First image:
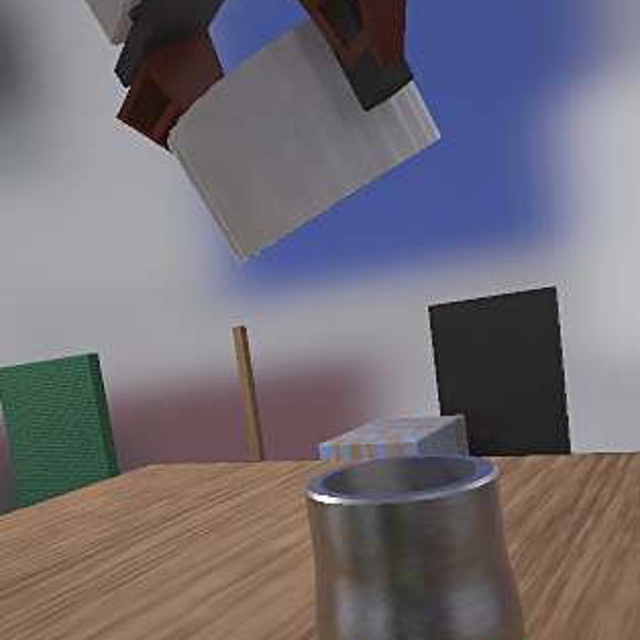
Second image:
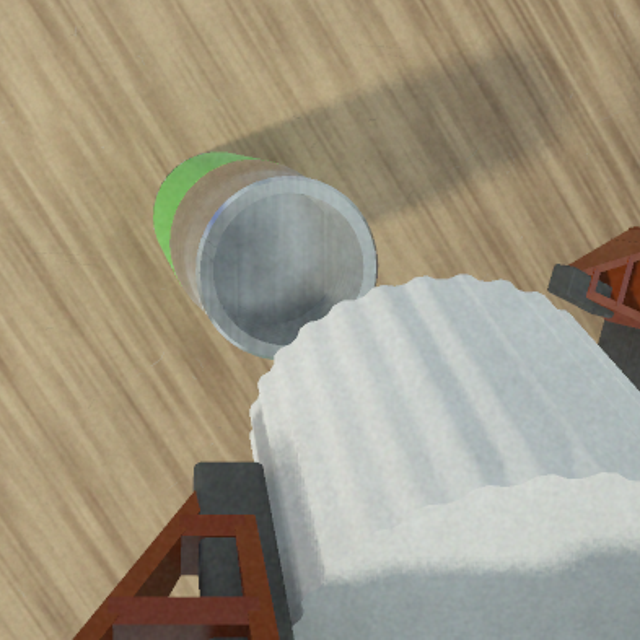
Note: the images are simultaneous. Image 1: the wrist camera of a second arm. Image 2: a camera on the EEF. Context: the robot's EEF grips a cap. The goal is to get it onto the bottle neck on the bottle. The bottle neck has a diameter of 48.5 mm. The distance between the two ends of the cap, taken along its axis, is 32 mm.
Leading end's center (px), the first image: [336, 203]
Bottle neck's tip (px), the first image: [397, 474]
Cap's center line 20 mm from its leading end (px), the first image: [293, 126]
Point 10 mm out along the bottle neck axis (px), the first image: [393, 436]
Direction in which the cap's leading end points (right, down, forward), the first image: [0.52, 0.83, 0.20]
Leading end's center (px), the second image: [420, 416]
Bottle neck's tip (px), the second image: [289, 269]
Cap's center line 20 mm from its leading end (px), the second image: [478, 538]
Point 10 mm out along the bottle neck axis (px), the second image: [300, 278]
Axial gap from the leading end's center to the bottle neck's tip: 67.7 mm
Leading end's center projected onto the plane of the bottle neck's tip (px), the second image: [292, 301]
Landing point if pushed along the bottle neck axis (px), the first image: [372, 482]
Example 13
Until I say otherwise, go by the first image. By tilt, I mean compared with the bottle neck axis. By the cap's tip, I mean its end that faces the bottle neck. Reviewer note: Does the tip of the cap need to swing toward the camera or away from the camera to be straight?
The tip needs to swing 9° toward the camera.
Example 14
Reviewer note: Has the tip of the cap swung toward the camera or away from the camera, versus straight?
The tip has swung 9° away from the camera.
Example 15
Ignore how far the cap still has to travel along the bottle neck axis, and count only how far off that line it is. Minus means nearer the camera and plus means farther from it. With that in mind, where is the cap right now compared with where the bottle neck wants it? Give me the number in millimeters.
-5.4 mm
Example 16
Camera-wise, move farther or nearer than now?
Farther
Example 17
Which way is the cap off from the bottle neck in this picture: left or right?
left
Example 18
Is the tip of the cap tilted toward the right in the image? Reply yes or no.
yes
